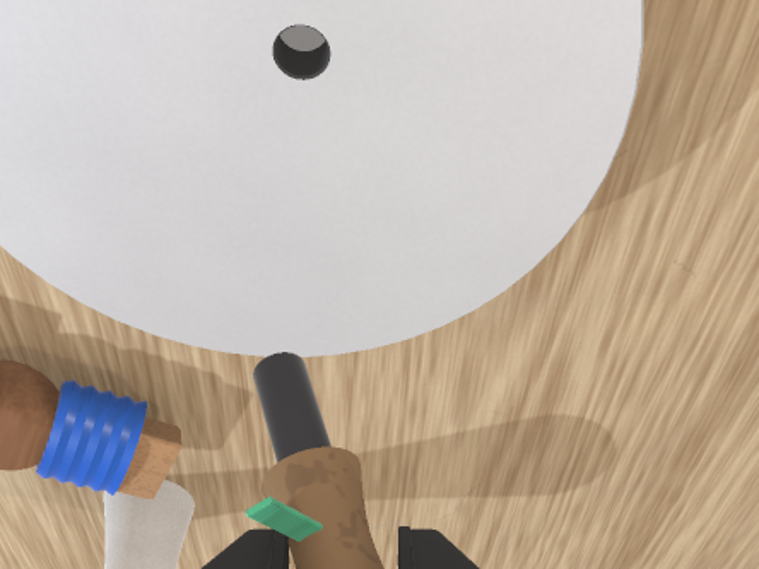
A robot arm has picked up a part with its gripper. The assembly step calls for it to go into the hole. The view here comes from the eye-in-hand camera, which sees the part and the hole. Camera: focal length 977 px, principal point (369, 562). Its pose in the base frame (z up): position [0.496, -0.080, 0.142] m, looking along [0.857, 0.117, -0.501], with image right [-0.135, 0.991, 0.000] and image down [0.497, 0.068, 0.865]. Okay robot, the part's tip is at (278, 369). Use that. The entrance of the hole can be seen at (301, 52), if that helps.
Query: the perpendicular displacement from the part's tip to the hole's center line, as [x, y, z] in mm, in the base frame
[-7.1, 0.3, 0.0]
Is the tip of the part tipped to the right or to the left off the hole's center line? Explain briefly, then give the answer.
Tip at (278, 369)
20 mm back along its center line: (323, 519)
If it were straight, that would be at (269, 520)
The difference has a component of 54.0 px to the right
At about 9.8 px/mm, that's 54.0 / 9.8 = 5.5 mm
Its rear end leans asin(5.5 / 20) = 16° that way, so its tip points to the left
Answer: Left
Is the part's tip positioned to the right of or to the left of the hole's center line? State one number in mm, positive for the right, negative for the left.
-0.5
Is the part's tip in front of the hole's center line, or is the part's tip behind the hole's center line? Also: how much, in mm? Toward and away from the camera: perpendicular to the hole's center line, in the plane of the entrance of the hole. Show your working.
Tip at (278, 369), hole at (301, 52)
Gap along the axis ≈ 47.7 mm
Pushed straight in, it lands at (295, 101)
Its miss has a component of 49.1 px away from the viewer
Scale that way ≈ 6.94 px/mm
Offset = 49.1 / 6.94 = 7.1 mm
Answer: 7.1 mm behind
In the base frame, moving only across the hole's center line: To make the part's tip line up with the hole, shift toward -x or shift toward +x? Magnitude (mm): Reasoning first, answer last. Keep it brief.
Move to the right ≈ 0.5 mm, along [-0.02, 1.00, 0.00]
Move away from the viewer ≈ -7.1 mm, along [1.00, 0.02, 0.00]
x: 0.5 × -0.02 + -7.1 × 1.0 = -7.1 mm
Answer: 7.1 mm -x
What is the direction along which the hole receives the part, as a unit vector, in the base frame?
[0.00, 0.00, -1.00]
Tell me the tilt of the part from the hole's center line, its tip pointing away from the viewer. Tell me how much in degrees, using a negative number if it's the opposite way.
-1
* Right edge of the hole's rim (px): (328, 55)
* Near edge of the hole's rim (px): (303, 27)
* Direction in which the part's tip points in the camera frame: [-0.27, -0.86, 0.44]
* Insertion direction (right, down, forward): [0.00, -0.87, 0.50]
